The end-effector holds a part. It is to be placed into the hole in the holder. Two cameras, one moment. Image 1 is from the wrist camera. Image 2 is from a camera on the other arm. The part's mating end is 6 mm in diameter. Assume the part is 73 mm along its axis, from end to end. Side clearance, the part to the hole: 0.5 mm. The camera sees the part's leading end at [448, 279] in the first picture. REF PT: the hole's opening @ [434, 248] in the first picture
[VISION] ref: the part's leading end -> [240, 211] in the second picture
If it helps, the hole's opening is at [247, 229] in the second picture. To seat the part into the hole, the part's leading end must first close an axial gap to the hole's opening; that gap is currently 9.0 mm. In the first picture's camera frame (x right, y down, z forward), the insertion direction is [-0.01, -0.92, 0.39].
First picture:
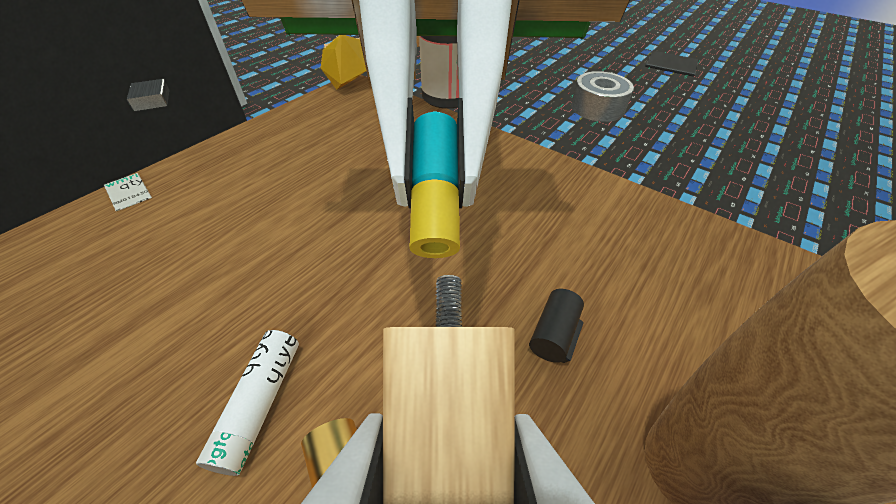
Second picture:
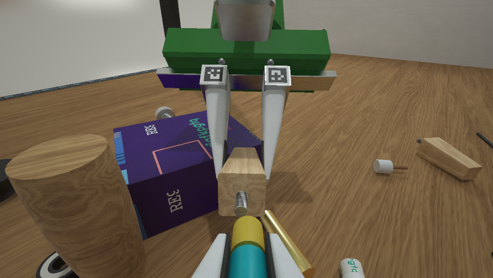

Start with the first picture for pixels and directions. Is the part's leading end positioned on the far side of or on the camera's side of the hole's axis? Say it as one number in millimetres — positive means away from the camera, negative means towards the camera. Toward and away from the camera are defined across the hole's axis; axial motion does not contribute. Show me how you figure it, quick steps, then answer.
The first picture: tip at [448, 279], hole at [434, 248]
The second picture: tip at [240, 211], hole at [247, 229]
Let g be the gap along the axis, d the offset away from the first picture's camera, and s the offset to the right in the first picture
s ≈ 3.3 mm
In the first picture it looks 7.1 mm out along the axis: 0.91 g + 0.41 d - 0.01 s = 7.1
In the second picture it looks 7.3 mm out along the axis: 0.55 g - 0.83 d = 7.3
Solving: g = 9.1 mm, d = -2.8 mm
Answer: -2.8
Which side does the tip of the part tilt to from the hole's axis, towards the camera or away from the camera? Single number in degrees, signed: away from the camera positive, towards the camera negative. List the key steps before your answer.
If it were straight, the part would be seen about 71° from end-on
It's seen about 67° from end-on
Its tail end leans 71 - 67 = 4° towards the camera, so its tip points away from the camera
Answer: 4
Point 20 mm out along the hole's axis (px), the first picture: [434, 330]
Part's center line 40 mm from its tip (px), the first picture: [448, 480]
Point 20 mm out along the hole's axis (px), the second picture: [247, 205]
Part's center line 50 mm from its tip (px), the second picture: [243, 169]
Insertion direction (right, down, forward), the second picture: [0.00, 0.20, -0.98]
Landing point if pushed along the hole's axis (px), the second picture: [239, 223]
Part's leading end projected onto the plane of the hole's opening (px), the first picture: [448, 243]
